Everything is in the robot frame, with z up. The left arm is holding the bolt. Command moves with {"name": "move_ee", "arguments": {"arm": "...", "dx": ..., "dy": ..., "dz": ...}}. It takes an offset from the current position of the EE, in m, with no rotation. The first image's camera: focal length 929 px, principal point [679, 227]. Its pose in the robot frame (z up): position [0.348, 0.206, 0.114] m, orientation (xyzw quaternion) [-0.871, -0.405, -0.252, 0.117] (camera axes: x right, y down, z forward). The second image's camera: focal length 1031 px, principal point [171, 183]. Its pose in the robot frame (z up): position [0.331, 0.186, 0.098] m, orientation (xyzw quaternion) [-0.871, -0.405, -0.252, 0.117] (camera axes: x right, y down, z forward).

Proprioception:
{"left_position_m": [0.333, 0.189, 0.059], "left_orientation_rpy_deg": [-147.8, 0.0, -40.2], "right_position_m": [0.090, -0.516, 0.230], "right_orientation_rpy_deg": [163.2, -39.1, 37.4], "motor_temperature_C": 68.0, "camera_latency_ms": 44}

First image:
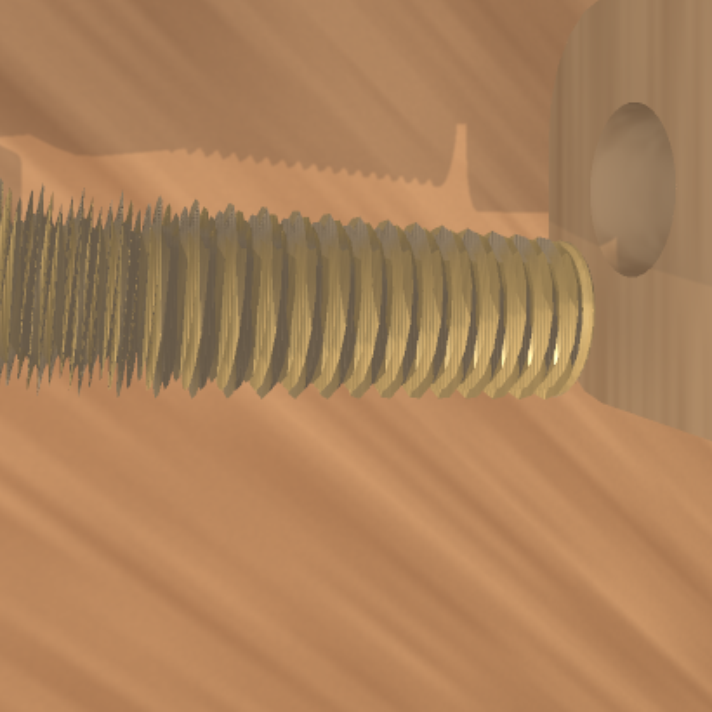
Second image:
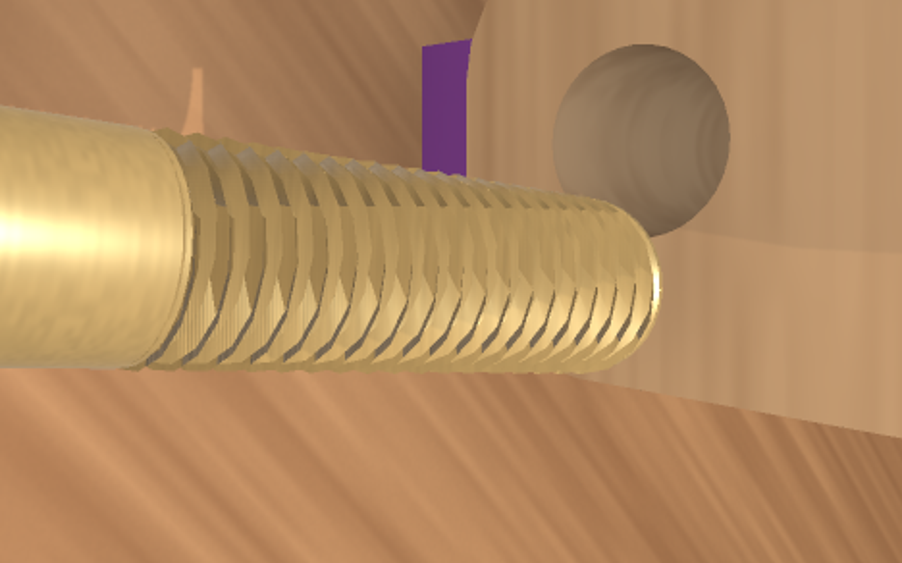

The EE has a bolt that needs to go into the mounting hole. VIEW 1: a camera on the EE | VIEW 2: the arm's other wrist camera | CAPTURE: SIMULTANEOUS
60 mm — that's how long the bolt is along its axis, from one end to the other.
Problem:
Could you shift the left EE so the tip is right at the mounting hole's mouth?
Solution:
{"name": "move_ee", "arguments": {"arm": "left", "dx": -0.003, "dy": 0.009, "dz": 0.000}}
